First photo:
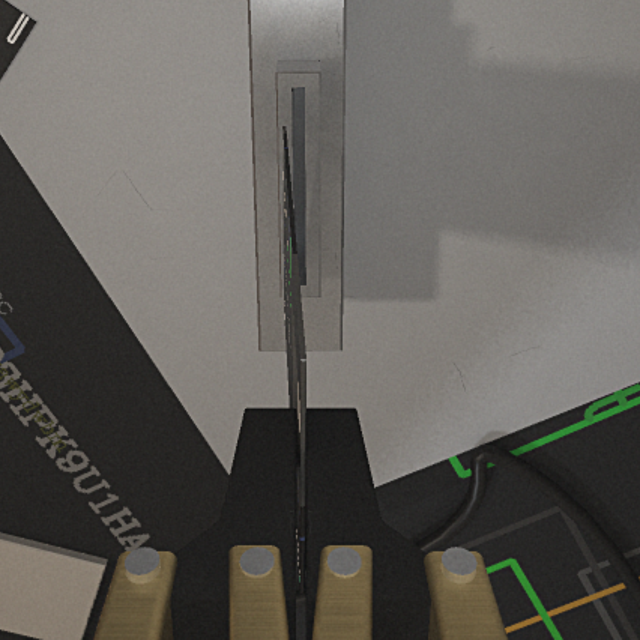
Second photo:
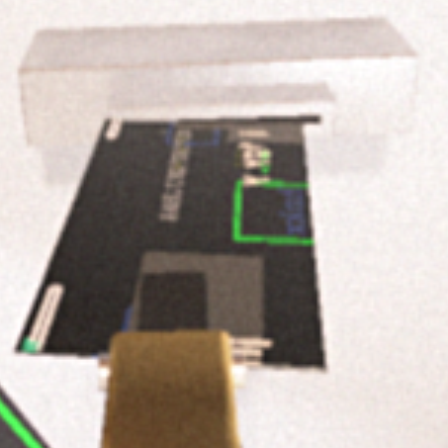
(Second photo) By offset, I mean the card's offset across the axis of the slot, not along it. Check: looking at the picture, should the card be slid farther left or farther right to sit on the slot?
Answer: Farther right
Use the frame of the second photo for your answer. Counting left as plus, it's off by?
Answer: 5.1 mm
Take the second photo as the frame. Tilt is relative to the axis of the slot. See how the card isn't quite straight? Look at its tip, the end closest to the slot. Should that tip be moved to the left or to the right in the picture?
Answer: Left
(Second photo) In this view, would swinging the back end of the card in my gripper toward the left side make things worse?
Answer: Yes
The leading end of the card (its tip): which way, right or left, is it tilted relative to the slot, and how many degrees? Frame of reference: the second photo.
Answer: Right, 7°
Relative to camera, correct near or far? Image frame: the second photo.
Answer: Far
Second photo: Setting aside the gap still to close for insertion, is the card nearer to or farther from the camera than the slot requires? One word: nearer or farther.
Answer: nearer
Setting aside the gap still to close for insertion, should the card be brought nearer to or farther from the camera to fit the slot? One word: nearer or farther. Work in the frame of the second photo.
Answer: farther
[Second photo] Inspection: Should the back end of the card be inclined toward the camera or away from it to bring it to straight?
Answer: The back end should be inclined 2° toward the camera.
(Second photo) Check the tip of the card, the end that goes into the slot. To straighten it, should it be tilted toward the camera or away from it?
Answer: Away from it
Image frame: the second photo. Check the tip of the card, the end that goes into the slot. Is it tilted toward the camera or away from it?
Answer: Toward the camera
